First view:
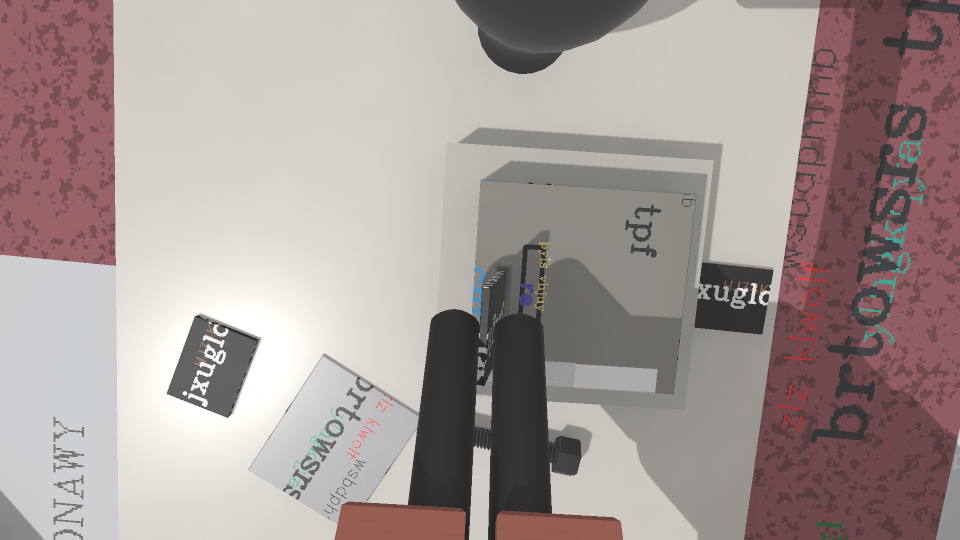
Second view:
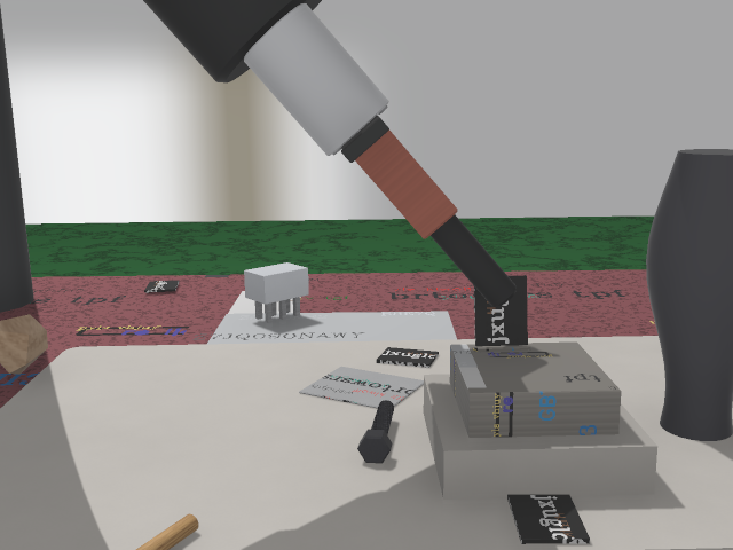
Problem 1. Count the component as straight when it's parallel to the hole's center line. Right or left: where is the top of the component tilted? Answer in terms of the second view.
left
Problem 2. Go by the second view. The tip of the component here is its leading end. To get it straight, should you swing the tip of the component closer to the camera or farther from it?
farther
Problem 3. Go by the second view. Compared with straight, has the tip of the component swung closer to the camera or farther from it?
closer
